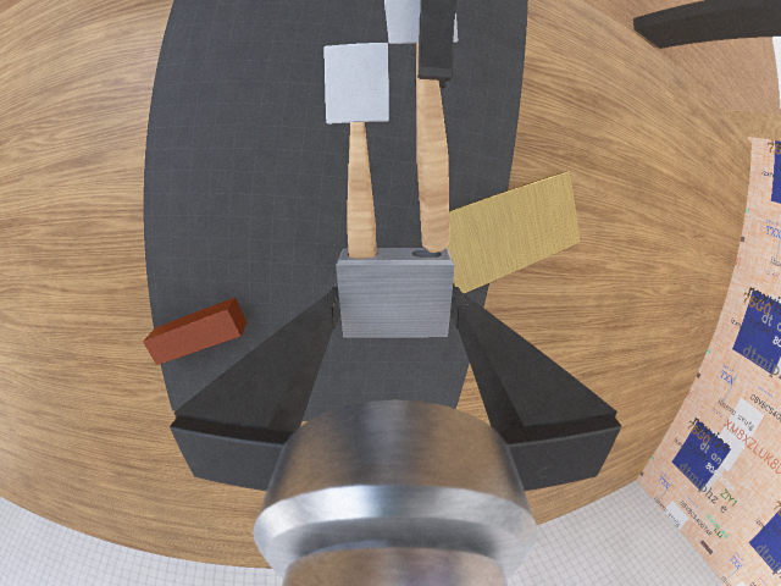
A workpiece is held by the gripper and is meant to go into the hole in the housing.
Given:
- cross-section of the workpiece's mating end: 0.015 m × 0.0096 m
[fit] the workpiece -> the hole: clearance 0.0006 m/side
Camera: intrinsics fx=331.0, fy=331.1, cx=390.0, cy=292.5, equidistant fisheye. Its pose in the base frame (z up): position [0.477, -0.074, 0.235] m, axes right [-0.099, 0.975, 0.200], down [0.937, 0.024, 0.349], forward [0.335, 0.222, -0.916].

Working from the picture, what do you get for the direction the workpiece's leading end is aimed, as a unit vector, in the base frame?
[0.92, 0.26, -0.29]
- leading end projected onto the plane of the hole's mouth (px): (435, 253)

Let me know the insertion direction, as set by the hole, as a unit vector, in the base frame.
[0.98, 0.14, -0.14]
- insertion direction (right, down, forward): [0.01, 0.87, 0.49]
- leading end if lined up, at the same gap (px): (427, 249)

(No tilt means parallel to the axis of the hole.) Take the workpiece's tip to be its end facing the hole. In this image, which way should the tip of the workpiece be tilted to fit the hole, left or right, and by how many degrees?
Left, 3.7 degrees

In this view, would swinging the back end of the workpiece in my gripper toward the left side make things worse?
Yes
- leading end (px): (435, 249)

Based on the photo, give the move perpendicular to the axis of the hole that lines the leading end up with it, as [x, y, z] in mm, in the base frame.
[0.5, -4.7, -1.0]

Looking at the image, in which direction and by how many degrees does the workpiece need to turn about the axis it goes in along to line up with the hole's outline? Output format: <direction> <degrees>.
clockwise 16.7
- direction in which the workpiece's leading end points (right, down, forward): [0.10, 0.77, 0.63]
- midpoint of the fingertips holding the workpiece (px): (432, 82)
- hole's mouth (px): (426, 253)

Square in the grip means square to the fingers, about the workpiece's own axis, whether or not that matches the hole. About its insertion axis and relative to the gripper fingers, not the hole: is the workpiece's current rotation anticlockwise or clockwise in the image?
anticlockwise

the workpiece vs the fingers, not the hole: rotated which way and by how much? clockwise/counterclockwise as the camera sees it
counterclockwise, 15.7°
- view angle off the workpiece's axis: 57.6°

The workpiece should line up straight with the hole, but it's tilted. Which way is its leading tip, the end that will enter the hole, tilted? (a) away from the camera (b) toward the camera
a

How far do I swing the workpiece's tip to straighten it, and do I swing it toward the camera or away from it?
11.1°, toward the camera
